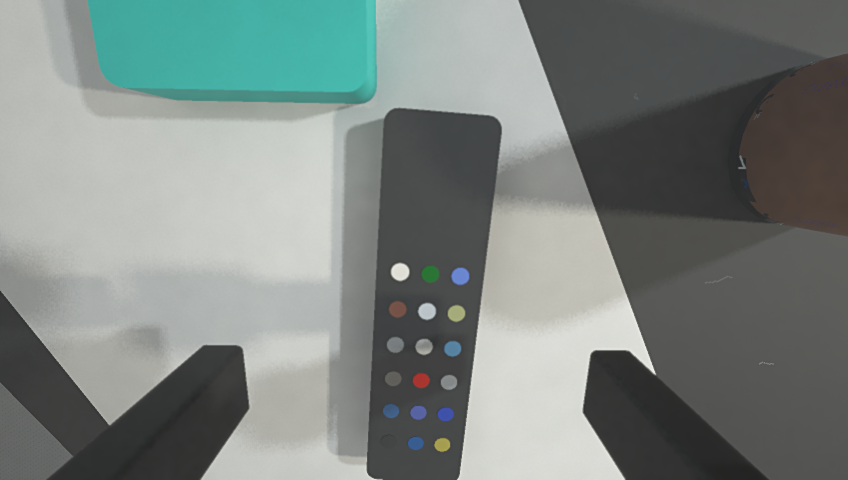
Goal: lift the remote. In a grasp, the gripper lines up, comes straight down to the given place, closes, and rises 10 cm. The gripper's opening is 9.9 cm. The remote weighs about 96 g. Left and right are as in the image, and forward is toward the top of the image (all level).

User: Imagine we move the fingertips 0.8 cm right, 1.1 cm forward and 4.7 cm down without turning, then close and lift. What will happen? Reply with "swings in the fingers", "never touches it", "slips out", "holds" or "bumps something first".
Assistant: holds

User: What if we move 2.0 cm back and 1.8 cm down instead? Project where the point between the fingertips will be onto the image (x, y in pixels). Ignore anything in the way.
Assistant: (418, 395)
